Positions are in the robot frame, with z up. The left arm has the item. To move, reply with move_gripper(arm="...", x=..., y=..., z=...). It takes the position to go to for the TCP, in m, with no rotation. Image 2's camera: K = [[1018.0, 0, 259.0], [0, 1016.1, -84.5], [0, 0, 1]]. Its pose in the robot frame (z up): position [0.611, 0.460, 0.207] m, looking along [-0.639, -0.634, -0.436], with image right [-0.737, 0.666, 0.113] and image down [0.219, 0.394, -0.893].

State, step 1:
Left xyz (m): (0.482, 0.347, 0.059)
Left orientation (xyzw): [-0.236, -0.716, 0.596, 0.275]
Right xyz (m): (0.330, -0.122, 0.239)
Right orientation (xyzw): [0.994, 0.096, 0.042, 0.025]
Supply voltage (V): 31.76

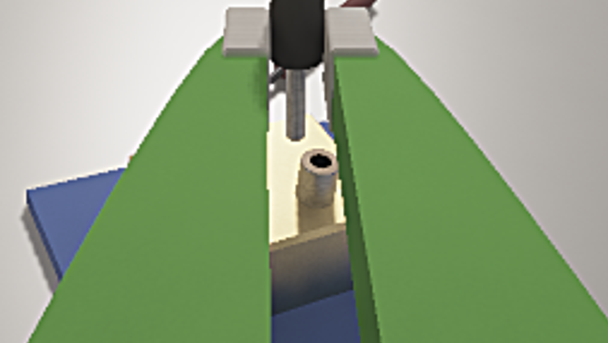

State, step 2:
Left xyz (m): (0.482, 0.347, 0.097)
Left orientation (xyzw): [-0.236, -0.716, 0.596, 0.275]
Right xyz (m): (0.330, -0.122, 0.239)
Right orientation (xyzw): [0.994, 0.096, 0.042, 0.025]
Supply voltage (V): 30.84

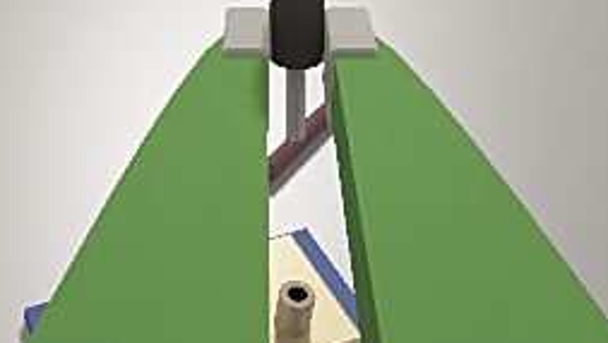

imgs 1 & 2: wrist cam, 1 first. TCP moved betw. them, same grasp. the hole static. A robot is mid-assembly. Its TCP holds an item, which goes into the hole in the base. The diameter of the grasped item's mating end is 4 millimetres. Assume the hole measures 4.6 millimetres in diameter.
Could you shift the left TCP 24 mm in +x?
move_gripper(arm="left", x=0.506, y=0.347, z=0.097)

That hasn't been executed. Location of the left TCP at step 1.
(0.482, 0.347, 0.059)
